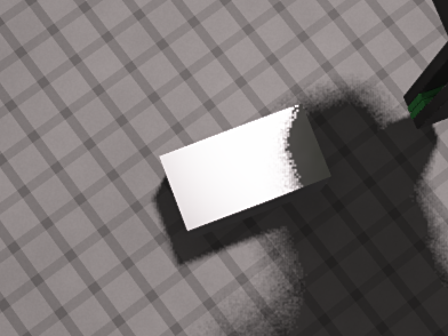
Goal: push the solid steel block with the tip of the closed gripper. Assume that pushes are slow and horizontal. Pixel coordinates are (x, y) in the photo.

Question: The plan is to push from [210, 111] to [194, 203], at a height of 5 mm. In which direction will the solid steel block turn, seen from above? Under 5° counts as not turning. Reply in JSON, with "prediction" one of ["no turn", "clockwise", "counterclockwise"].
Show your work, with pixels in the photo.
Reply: In the photo, it goes mostly down.
The center of mass is at [244, 174].
The push's line passes left of the center of mass.
Pushing down, left of the center of mass, turns it counterclockwise.
Answer: {"prediction": "counterclockwise"}
